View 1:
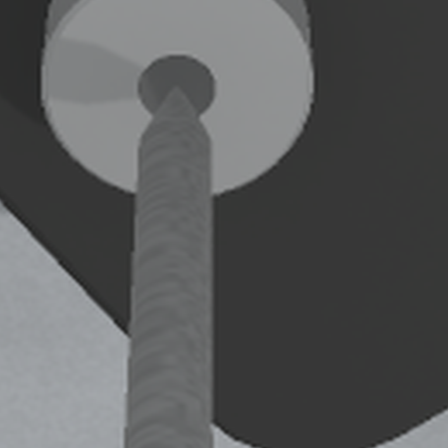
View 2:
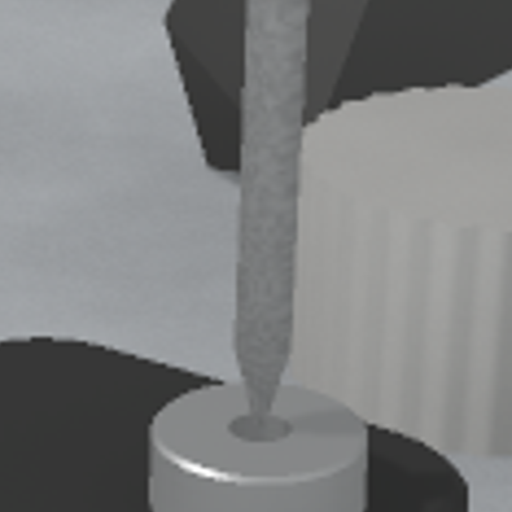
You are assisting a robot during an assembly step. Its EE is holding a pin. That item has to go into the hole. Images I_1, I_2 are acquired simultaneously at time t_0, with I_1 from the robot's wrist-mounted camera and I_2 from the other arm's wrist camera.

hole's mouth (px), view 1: (176, 88)
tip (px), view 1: (176, 91)
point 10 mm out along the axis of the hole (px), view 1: (175, 174)
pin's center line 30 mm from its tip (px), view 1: (170, 381)
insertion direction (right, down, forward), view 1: [0.00, -0.47, 0.88]
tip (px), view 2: (259, 425)
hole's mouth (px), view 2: (259, 427)
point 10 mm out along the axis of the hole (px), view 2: (263, 314)
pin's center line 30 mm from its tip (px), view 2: (274, 70)
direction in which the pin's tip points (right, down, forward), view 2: [-0.03, 0.91, 0.42]
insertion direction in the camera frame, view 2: [-0.03, 0.91, 0.41]
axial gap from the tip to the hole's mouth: 0.2 mm
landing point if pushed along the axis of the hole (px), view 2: (259, 427)
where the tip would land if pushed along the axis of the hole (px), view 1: (176, 89)
